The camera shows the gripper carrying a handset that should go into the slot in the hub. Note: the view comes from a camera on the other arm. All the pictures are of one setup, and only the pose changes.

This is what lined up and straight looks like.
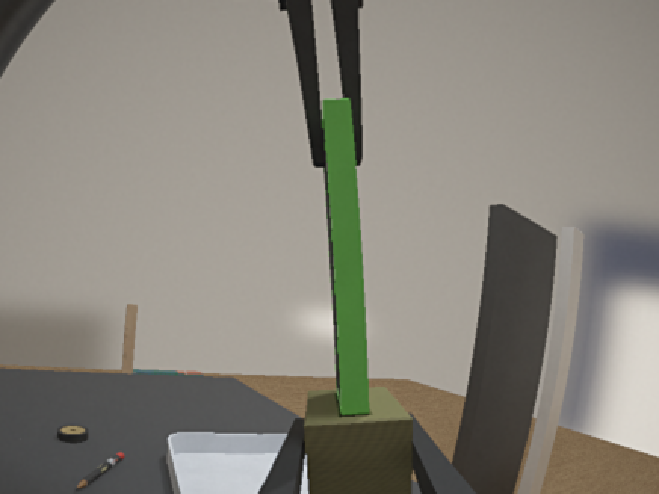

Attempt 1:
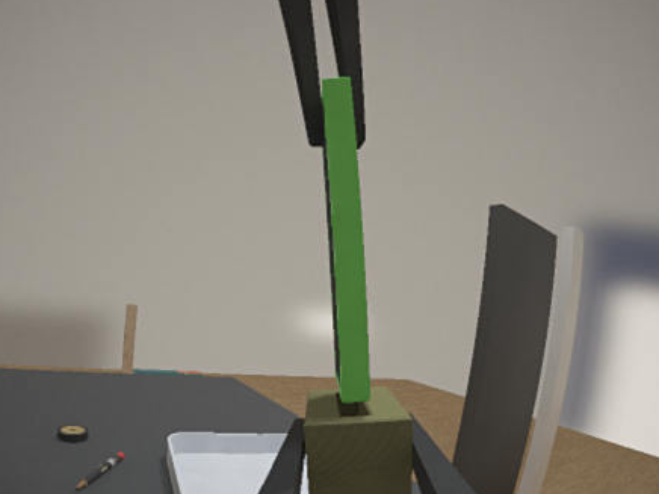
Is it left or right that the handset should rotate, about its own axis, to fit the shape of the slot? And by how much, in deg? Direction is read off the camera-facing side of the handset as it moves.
Left, 1 deg
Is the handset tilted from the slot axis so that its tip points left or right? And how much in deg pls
0 deg
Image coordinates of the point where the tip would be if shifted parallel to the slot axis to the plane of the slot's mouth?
(351, 402)

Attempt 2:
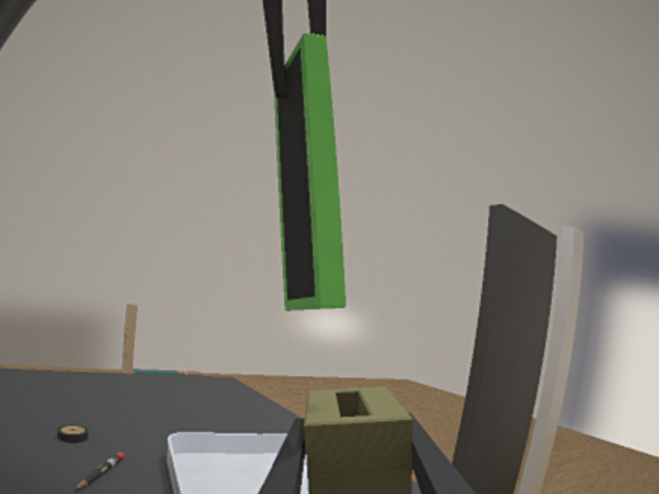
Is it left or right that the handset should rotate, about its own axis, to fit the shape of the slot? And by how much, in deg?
Left, 21 deg
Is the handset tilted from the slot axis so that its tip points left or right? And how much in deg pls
0 deg
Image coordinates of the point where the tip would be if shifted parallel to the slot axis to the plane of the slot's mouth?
(316, 399)
